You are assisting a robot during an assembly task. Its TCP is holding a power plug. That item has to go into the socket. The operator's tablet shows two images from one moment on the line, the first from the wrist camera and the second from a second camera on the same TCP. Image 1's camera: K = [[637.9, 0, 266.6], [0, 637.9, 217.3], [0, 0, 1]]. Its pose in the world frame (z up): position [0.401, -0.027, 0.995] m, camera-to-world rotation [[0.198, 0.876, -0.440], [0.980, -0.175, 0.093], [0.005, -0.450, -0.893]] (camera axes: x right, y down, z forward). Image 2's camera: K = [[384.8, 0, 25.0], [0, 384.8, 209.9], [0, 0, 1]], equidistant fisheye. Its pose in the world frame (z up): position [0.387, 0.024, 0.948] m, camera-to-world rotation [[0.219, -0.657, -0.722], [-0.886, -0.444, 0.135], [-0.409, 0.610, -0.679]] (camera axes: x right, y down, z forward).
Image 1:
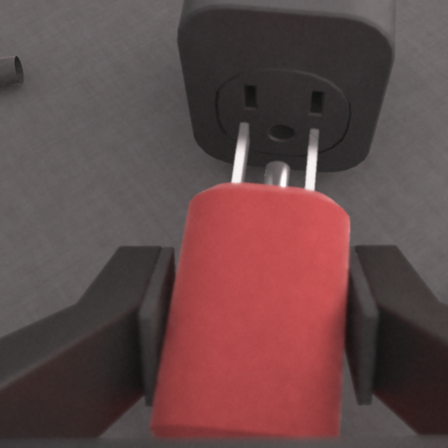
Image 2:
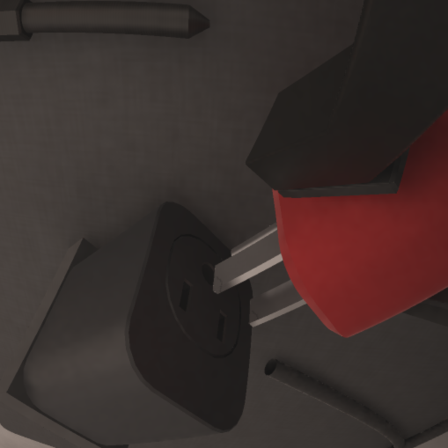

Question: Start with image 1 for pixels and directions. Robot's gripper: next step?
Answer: It's lined up and straight, so slide it straight in.
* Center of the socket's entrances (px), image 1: (282, 116)
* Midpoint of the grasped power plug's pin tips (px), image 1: (278, 149)
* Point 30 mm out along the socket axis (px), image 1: (266, 256)
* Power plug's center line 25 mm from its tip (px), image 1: (265, 269)
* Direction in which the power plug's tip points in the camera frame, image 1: [0.10, -0.89, 0.45]
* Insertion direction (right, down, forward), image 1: [0.10, -0.89, 0.45]
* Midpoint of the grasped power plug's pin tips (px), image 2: (234, 278)
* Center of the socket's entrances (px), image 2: (207, 293)
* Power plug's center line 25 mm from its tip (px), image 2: (336, 220)
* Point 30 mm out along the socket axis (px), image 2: (326, 228)
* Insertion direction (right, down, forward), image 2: [-0.47, 0.49, 0.73]
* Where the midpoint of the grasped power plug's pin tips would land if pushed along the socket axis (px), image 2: (207, 292)
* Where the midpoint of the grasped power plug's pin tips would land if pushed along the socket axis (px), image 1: (282, 117)
